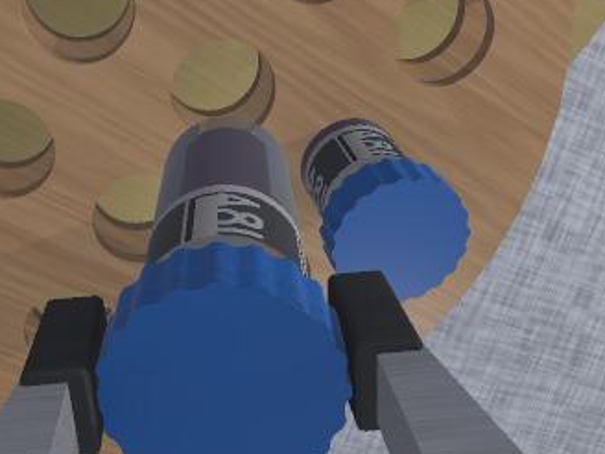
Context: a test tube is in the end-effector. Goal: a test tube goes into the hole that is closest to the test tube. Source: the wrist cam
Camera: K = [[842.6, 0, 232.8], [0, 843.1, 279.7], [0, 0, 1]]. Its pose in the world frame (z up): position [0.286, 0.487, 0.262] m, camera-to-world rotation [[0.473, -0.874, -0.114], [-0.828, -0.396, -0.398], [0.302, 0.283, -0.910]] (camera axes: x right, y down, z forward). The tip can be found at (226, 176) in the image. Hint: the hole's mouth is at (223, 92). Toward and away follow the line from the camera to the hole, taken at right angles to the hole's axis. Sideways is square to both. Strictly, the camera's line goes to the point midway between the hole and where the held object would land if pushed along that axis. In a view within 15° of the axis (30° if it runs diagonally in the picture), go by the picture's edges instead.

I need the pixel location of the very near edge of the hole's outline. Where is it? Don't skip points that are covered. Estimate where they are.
(204, 43)

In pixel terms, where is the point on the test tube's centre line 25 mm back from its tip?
(225, 228)

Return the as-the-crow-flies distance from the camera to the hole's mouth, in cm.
20.3 cm

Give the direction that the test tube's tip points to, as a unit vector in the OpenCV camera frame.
[0.00, -0.46, 0.89]

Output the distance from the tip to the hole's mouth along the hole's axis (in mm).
40

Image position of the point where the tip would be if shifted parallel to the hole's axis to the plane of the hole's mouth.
(200, 105)

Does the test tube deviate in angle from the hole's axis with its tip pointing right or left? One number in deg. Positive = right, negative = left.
6.9

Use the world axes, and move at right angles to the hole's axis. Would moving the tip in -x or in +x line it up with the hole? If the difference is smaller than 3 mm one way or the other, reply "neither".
+x

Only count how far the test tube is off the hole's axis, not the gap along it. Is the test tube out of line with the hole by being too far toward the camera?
No

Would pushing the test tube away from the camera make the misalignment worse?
Yes

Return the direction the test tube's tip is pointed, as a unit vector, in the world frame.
[0.30, -0.17, -0.94]

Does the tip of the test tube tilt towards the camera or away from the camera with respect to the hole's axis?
Away

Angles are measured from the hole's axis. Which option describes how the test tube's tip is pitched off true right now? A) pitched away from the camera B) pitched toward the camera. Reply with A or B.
A

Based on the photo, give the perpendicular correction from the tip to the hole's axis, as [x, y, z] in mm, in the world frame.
[5.1, -3.1, 1.5]

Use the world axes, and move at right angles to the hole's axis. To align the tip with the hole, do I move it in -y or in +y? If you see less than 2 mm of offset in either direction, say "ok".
-y

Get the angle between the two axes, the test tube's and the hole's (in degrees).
9.8
